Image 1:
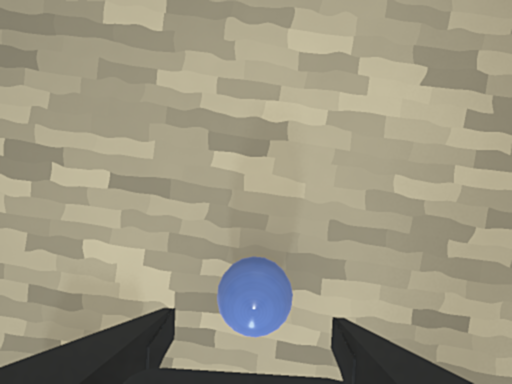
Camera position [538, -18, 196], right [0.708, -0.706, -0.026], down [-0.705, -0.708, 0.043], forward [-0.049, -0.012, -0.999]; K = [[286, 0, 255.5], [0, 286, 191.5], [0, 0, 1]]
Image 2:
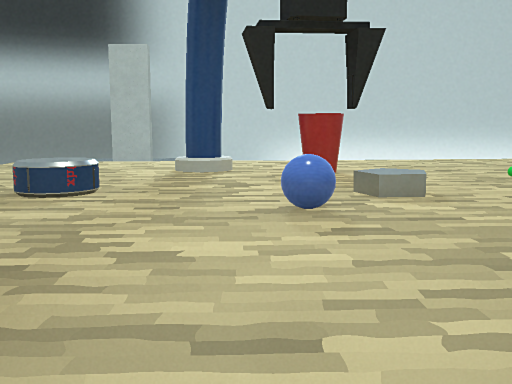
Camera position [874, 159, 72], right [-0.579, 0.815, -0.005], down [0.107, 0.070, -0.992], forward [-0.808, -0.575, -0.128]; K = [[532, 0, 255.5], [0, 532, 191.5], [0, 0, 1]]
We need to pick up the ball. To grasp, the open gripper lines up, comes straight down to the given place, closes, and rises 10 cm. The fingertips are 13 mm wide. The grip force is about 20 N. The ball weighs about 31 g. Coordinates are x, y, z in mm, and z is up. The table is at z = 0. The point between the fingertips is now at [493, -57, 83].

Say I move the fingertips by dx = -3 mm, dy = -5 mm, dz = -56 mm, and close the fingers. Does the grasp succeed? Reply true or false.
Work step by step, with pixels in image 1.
Open fingertips: [206, 285] and [312, 291]
Their height above the table: 27 mm
Way in: clear.
The fingers overlap it by 19 mm from their tips.
Width at the pads: 43 mm
Once gripped, the pads press on it about 10° from head-on.
Weight: about 31 g
Center of mass: [254, 295], 6 mm horizontally from the middle of where it's gripped
The pads can hold that.
Answer: true
